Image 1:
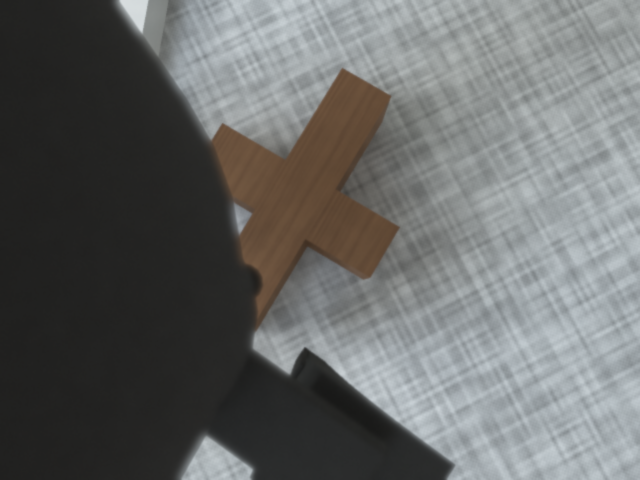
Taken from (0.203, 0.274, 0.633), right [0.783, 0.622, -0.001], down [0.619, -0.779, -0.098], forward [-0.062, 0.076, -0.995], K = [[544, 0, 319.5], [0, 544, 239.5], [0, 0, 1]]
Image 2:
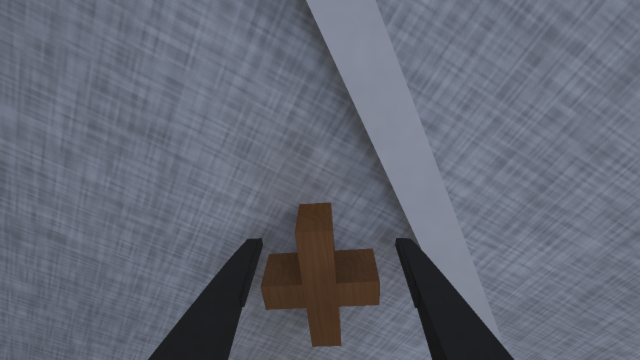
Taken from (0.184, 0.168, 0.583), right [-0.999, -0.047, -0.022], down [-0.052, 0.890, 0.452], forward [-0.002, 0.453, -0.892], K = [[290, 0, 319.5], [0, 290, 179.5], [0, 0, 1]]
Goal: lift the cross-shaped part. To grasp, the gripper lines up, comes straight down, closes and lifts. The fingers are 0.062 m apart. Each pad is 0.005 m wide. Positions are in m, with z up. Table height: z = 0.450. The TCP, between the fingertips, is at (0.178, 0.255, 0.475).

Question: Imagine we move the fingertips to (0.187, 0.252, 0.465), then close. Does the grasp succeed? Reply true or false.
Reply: true

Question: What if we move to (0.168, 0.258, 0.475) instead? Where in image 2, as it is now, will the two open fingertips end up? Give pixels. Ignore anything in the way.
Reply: (284, 248) and (416, 248)

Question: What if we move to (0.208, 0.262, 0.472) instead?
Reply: (203, 245) and (329, 245)
